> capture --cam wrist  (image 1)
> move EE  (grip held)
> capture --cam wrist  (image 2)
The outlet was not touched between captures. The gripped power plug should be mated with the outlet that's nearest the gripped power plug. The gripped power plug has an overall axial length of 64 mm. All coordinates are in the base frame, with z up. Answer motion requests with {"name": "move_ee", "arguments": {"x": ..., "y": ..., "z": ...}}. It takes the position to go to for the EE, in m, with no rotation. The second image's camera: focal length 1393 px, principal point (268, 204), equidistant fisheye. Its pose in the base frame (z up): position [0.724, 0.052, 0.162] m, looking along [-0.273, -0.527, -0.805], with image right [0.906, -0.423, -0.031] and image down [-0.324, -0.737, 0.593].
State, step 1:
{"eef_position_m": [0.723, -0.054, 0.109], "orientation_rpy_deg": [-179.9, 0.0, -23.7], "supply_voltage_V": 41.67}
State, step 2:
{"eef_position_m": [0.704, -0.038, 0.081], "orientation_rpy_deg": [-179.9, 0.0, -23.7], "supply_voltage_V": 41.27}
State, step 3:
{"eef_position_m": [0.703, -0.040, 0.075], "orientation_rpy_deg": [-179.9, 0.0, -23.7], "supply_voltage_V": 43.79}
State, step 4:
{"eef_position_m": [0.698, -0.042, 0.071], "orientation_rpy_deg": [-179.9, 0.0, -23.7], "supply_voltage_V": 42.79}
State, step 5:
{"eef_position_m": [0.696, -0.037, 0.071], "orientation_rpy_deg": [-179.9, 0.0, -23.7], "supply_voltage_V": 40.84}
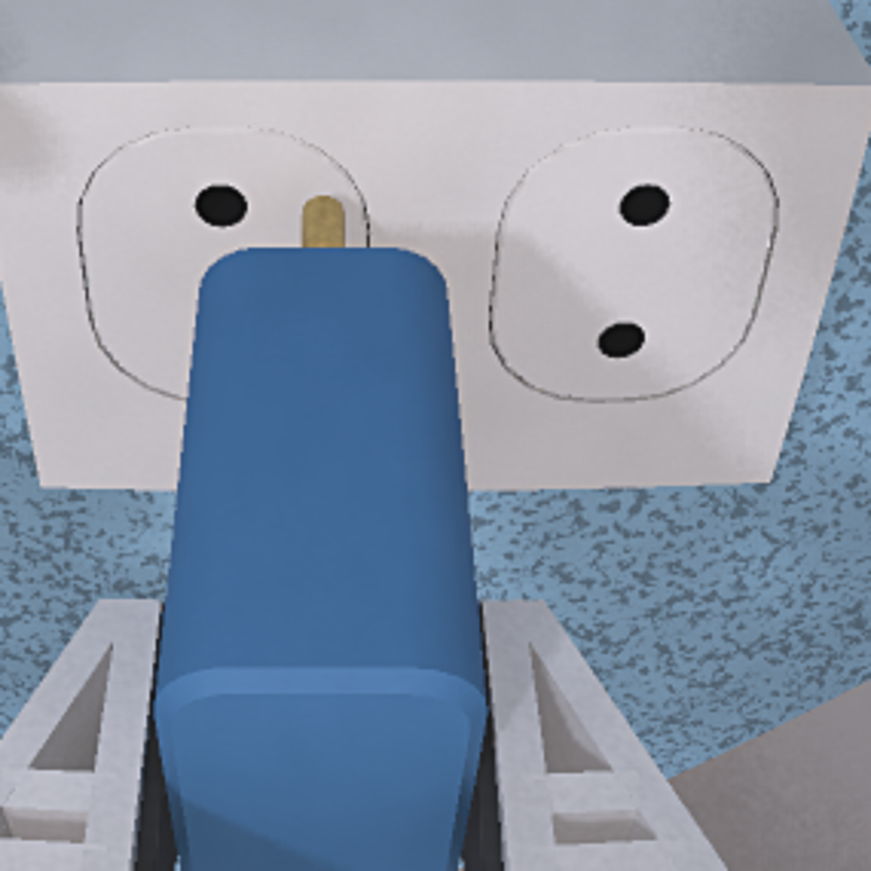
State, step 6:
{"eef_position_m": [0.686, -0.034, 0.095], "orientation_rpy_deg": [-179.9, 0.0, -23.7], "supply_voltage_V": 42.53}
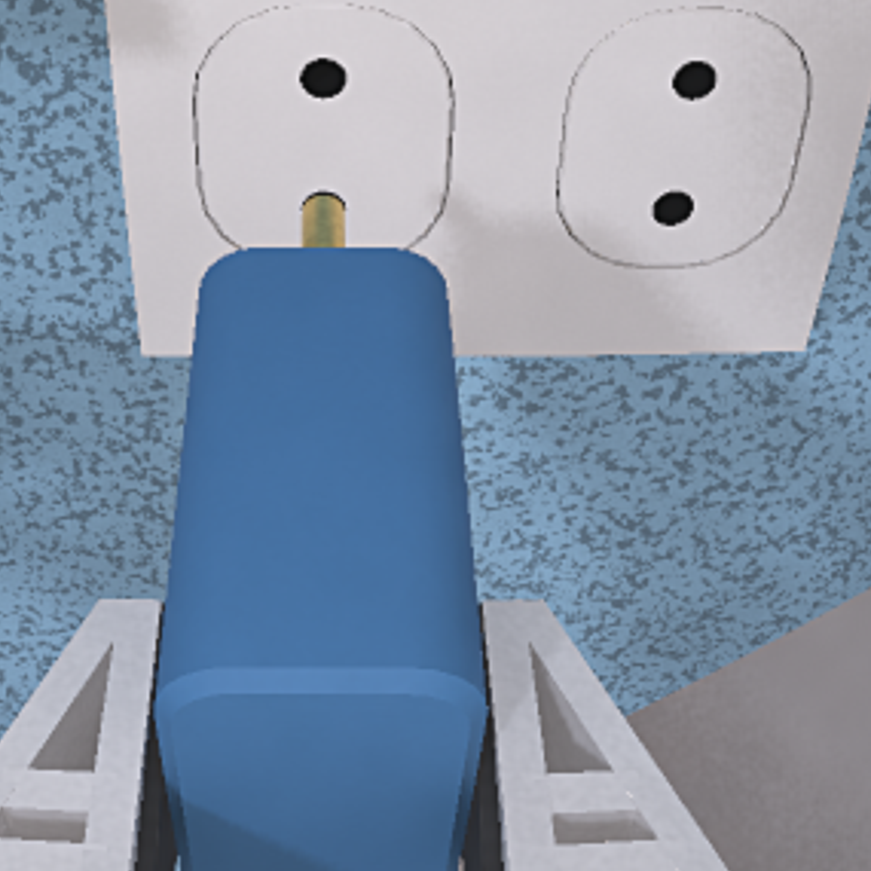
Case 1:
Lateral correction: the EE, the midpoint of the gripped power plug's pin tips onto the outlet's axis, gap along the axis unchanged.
{"name": "move_ee", "arguments": {"x": 0.686, "y": -0.034, "z": 0.095}}

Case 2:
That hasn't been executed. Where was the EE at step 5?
[0.696, -0.037, 0.071]

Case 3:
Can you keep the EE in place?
{"name": "move_ee", "arguments": {"x": 0.686, "y": -0.034, "z": 0.095}}
